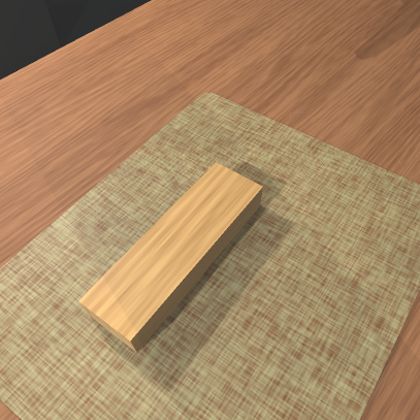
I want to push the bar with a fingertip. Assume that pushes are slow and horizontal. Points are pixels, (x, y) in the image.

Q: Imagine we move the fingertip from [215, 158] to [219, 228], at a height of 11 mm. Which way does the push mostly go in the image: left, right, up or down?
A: down

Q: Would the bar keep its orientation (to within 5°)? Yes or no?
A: No
